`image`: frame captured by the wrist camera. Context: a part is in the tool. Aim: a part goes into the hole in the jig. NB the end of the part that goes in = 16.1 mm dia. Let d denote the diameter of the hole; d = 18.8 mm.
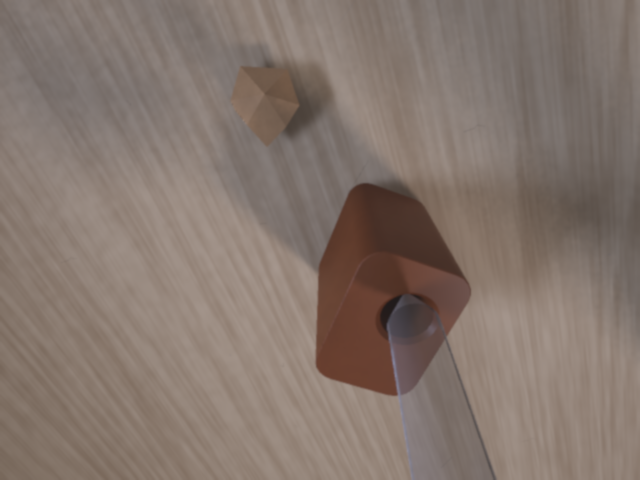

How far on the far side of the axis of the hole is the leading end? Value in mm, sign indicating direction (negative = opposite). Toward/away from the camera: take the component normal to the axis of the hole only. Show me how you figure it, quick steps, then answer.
Leading end at (407, 298), hole at (407, 319)
Gap along the axis ≈ 1.3 mm
Pushed straight in, it lands at (406, 296)
Its miss has a component of 22.4 px towards the camera
Scale that way ≈ 2.4 px/mm
Offset = 22.4 / 2.4 = 9.3 mm
Final answer: -9.3

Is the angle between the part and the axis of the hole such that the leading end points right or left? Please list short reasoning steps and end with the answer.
Leading end at (407, 298)
50 mm back along its center line: (438, 421)
If it were straight, that would be at (444, 421)
The difference has a component of 6.3 px left
At about 4.44 px/mm, that's 6.3 / 4.44 = 1.4 mm
Its rear end leans asin(1.4 / 50) = 2° that way, so its leading end points right
Final answer: right
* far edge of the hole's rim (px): (413, 340)
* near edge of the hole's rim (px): (401, 298)
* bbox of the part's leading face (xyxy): [401, 293, 413, 303]
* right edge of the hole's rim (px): (434, 312)
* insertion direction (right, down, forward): [0.01, -0.45, 0.90]
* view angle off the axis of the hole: 38°
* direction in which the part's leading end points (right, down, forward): [0.04, -0.45, 0.89]
